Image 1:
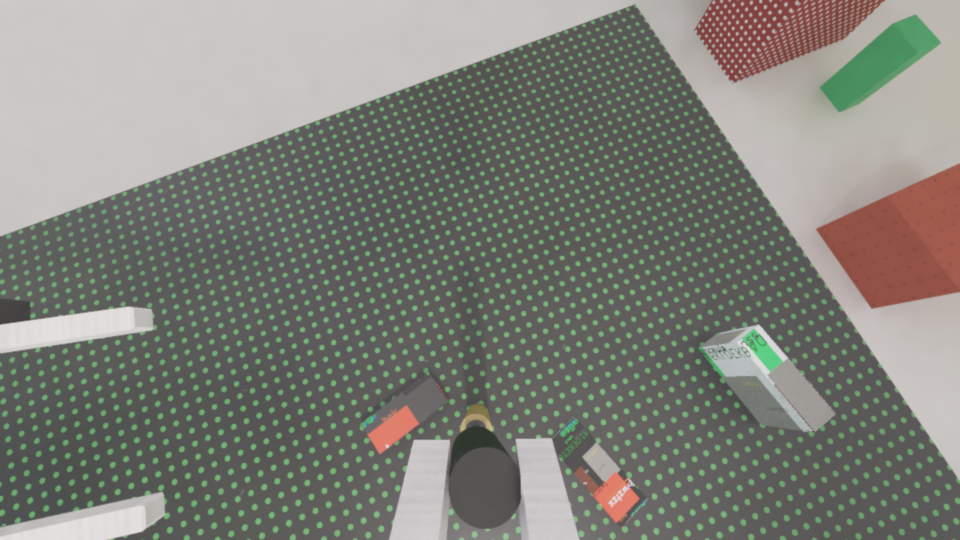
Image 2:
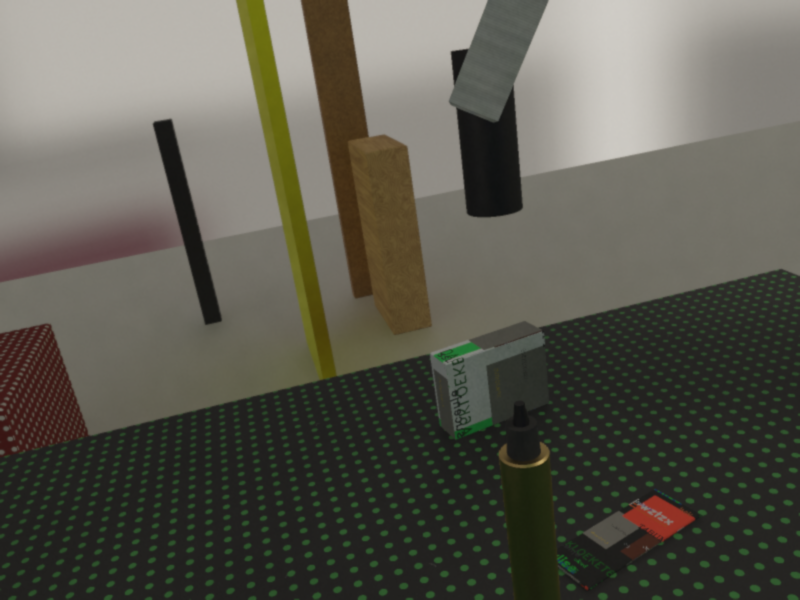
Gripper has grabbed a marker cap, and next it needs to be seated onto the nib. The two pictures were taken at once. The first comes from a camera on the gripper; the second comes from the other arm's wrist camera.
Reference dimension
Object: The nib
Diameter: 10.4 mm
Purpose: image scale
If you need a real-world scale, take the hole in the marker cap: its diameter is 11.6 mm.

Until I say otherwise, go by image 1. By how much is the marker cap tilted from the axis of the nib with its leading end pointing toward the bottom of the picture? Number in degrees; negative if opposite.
0
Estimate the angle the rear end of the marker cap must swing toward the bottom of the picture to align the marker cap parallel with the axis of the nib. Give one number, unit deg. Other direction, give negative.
0
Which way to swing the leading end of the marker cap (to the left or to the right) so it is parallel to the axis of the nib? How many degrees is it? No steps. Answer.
right, 3°
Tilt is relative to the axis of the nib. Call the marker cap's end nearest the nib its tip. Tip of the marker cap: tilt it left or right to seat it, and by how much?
Right by 3°
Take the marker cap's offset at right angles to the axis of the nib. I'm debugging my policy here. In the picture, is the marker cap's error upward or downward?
Upward
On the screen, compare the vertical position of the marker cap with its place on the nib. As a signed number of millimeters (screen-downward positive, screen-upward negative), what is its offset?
-1.9 mm
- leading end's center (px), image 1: [476, 452]
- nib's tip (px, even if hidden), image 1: [475, 435]
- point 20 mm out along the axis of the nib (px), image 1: [474, 441]
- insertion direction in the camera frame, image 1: [0.00, 0.27, 0.96]
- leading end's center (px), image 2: [494, 211]
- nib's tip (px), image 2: [519, 403]
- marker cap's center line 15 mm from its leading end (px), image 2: [489, 155]
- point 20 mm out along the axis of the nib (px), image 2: [513, 342]
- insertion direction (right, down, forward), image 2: [0.14, 0.92, 0.37]
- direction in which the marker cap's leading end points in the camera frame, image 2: [0.13, 0.94, 0.31]
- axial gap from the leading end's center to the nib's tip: 59.2 mm
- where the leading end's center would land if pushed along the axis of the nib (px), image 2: [512, 401]
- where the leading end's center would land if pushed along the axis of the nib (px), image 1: [478, 430]
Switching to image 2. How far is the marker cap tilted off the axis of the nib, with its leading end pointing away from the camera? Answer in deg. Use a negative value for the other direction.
-3
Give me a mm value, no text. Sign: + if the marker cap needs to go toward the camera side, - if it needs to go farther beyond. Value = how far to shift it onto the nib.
1.3
